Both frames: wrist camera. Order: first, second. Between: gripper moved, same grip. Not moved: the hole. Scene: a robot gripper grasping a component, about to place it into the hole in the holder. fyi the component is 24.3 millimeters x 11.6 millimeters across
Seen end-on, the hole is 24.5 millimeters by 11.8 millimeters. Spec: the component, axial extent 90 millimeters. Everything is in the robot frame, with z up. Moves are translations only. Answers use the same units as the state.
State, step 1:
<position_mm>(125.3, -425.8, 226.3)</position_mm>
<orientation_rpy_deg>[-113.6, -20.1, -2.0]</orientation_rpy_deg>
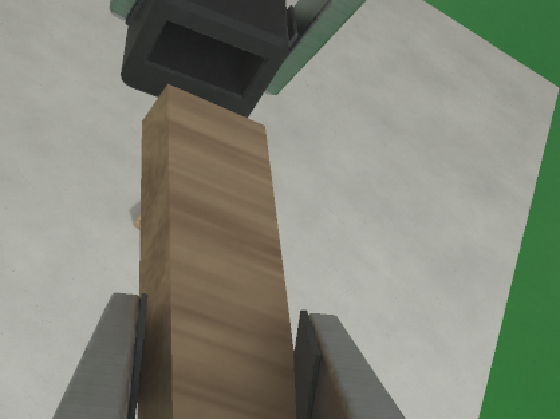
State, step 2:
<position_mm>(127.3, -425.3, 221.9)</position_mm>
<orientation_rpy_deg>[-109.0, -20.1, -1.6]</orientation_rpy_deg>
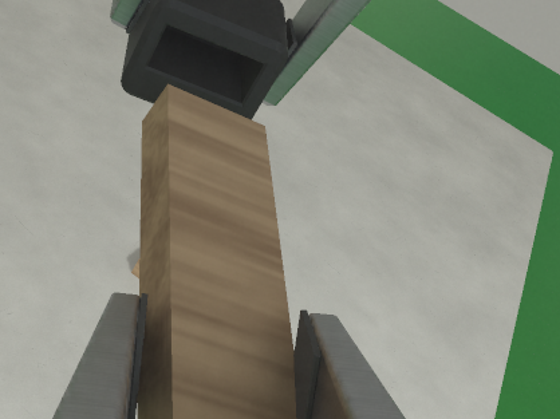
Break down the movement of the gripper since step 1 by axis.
(2.0, 0.5, -4.4)

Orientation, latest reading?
[-109.0, -20.1, -1.6]
